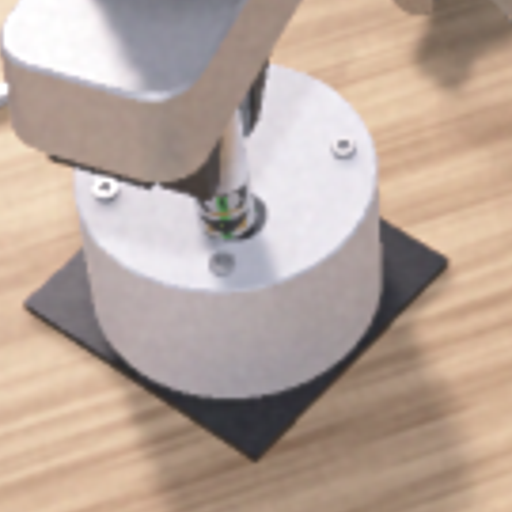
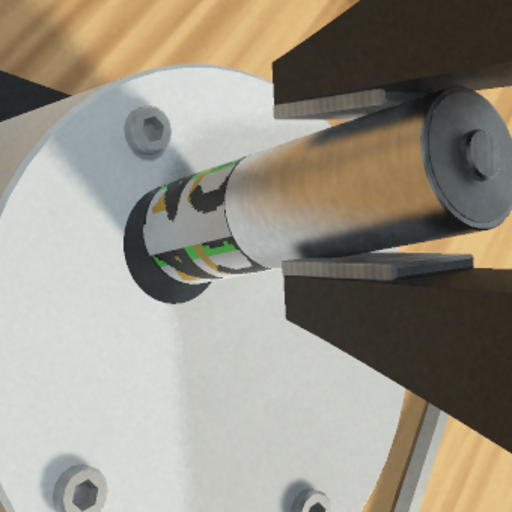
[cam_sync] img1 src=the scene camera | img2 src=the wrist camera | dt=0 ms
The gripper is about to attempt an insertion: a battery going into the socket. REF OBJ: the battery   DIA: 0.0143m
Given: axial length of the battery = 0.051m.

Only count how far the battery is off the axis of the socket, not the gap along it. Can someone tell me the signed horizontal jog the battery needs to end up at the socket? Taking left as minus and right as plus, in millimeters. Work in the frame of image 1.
+2.2 mm

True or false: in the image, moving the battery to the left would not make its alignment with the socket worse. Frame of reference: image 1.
False

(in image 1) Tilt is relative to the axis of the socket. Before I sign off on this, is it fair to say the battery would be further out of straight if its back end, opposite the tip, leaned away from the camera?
No

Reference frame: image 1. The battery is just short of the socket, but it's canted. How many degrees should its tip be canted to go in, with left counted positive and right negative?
+2°

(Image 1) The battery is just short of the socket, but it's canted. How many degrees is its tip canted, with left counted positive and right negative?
-2°
